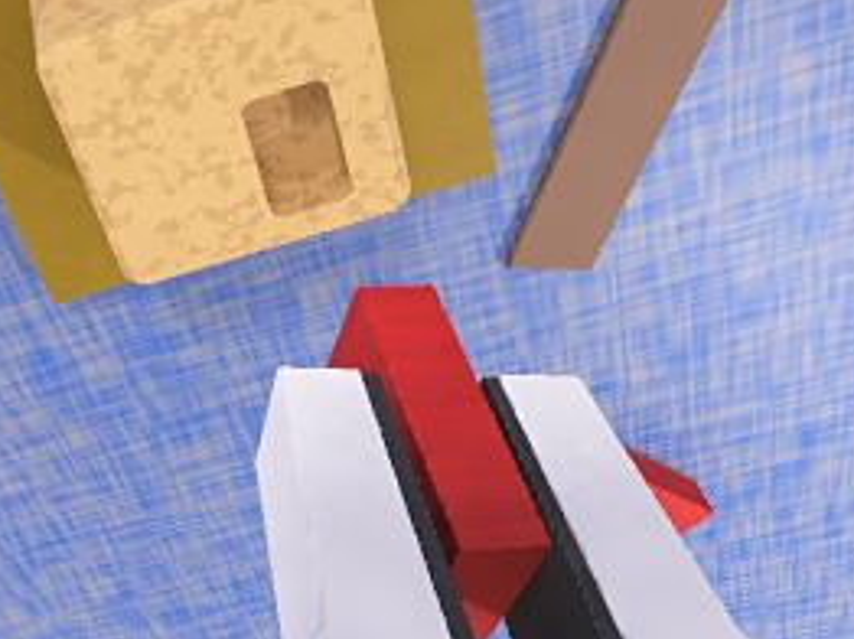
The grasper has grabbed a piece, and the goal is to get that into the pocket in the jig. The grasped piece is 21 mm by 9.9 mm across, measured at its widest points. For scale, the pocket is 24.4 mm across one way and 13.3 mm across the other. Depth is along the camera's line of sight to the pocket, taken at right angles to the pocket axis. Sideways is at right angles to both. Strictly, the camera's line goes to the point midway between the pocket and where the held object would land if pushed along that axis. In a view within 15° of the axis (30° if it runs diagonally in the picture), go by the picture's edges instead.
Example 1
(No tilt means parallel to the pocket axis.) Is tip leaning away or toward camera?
toward

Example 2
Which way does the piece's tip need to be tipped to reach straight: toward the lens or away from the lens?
Away from the lens, by 5.9°.

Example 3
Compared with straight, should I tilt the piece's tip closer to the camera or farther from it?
Farther from the camera.

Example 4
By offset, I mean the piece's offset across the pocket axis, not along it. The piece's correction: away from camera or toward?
Away from the camera.

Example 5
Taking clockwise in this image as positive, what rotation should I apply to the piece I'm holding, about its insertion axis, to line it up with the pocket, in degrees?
-23.1°

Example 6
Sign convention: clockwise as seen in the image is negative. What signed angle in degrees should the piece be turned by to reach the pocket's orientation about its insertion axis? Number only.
23.1

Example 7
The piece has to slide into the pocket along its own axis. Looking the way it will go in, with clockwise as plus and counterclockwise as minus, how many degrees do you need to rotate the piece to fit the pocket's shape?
-23.1°
